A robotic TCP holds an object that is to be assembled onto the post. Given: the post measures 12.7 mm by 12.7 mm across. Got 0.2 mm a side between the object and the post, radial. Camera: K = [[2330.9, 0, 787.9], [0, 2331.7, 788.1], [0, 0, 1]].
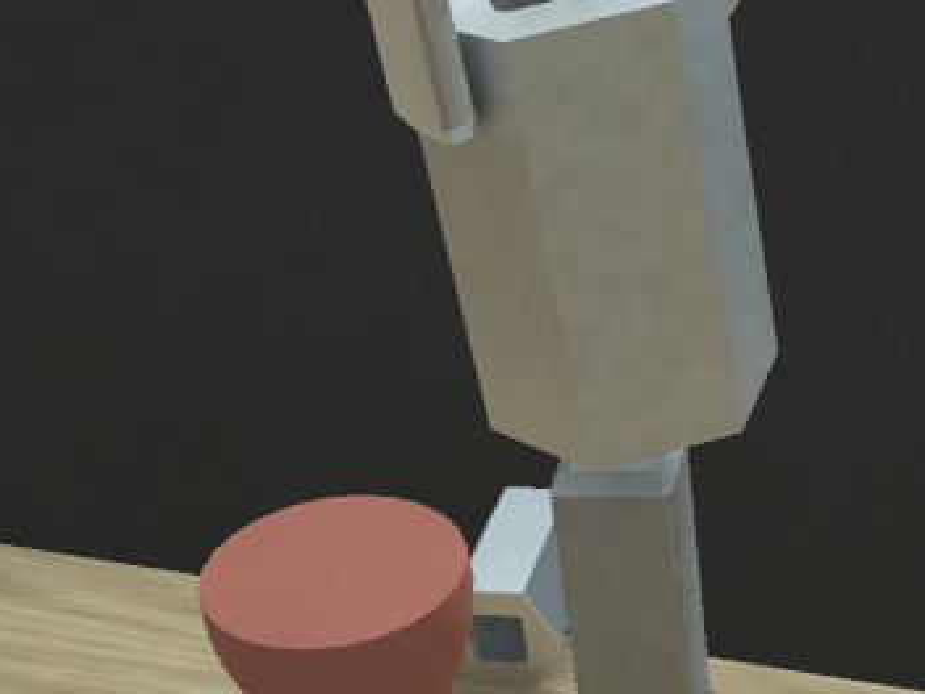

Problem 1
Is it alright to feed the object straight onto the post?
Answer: No. Swing the object's top 4.3° to the right, pivoting on its lower end. Turn it 22.8° clockwise, as seen from its top. Move the object 3 mm to the left and 2 mm away from the viewer. Then guide it straight on.
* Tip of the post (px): (617, 447)
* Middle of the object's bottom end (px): (636, 392)
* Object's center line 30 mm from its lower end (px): (580, 109)
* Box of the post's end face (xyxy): [558, 420, 674, 475]
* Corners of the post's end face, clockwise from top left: (575, 420), (674, 421), (660, 475), (558, 474)
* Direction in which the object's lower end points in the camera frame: [0.13, 0.76, 0.63]
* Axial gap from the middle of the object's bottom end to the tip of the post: 7 mm
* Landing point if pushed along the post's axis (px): (643, 455)
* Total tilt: 4.4°
